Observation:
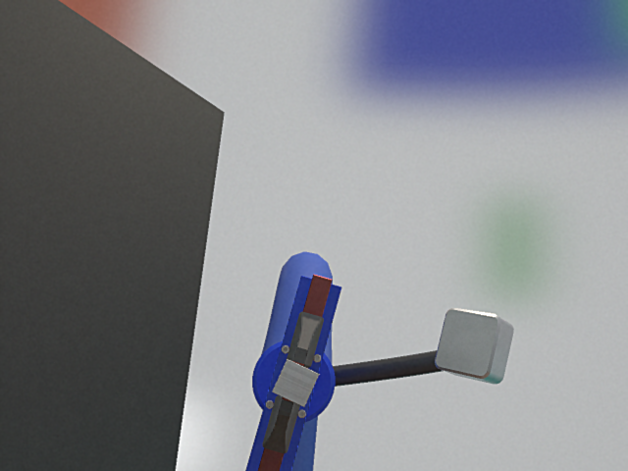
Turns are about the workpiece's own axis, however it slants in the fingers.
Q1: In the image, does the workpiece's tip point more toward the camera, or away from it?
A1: Toward

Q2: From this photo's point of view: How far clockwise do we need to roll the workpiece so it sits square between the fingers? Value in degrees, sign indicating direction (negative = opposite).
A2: -9

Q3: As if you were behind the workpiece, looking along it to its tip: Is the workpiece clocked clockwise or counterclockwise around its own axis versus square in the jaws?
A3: Counterclockwise
